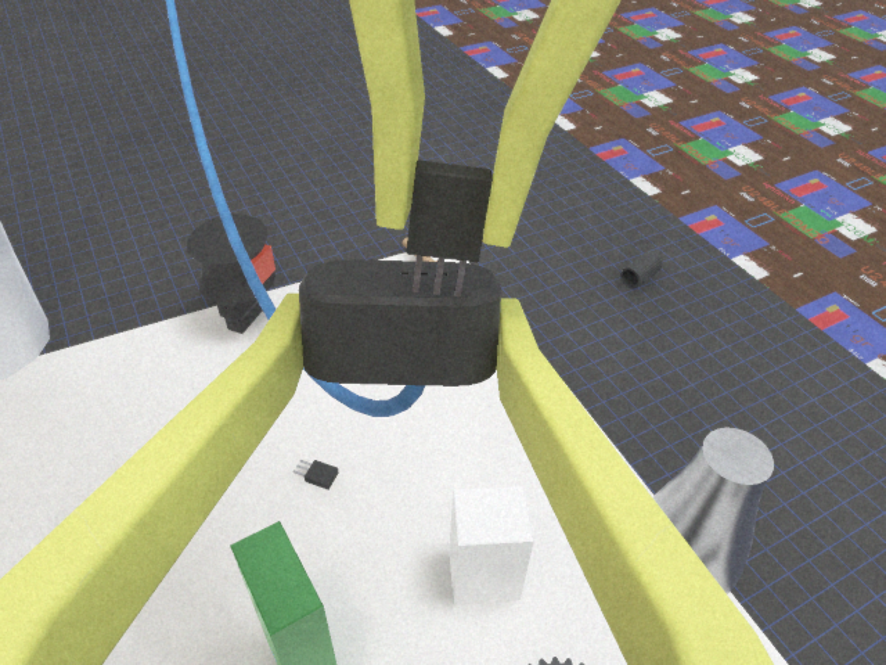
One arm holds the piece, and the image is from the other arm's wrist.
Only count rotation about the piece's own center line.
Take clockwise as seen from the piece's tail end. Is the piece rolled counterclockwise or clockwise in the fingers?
Counterclockwise
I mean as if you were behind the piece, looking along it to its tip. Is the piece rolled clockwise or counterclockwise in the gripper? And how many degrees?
Counterclockwise, 6 degrees
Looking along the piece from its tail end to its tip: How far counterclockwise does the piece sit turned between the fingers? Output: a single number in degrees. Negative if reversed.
6
